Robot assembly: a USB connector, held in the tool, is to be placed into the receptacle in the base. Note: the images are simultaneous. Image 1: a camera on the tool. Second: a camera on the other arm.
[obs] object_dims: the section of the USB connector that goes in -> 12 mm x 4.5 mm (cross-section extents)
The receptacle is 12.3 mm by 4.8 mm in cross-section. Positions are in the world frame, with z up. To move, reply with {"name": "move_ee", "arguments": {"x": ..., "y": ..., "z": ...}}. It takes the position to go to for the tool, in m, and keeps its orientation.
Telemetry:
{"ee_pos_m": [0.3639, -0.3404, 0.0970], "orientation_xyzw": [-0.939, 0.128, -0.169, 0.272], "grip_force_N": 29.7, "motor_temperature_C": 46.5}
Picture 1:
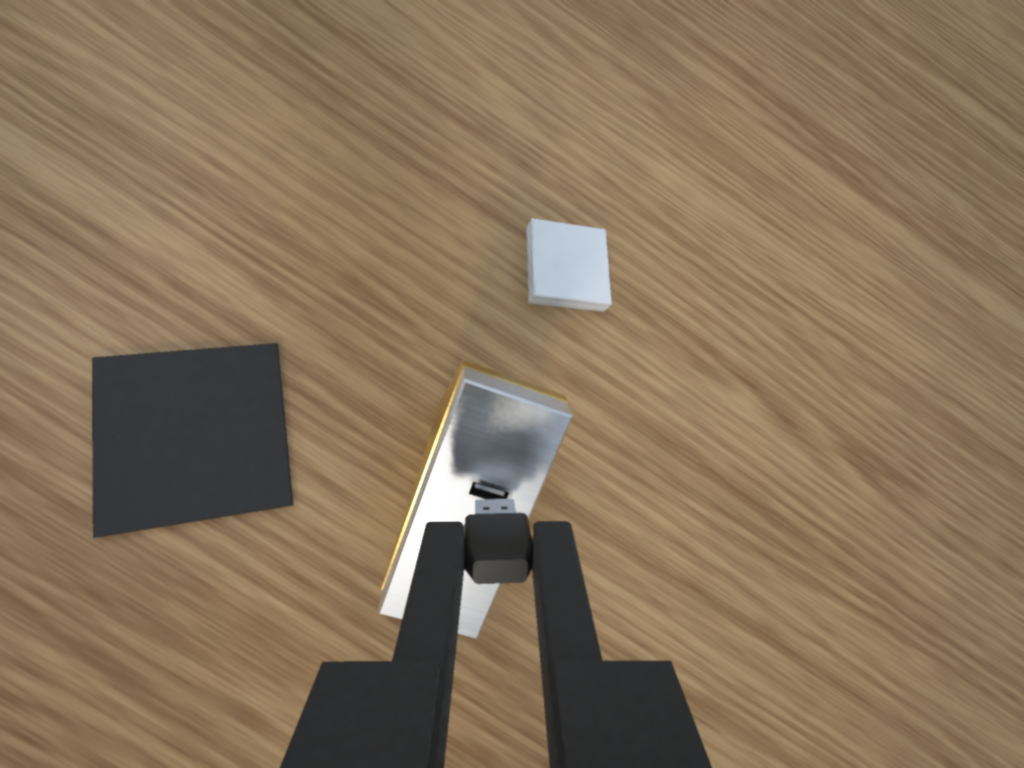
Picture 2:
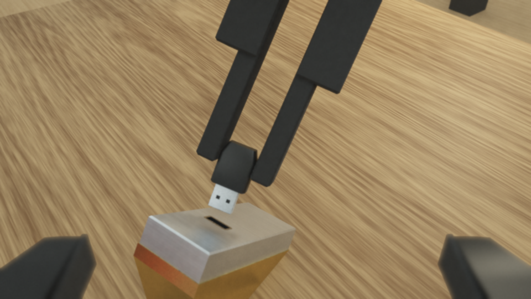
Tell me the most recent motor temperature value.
46.5 C

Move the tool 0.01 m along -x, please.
{"name": "move_ee", "arguments": {"x": 0.3539, "y": -0.3404, "z": 0.0970}}
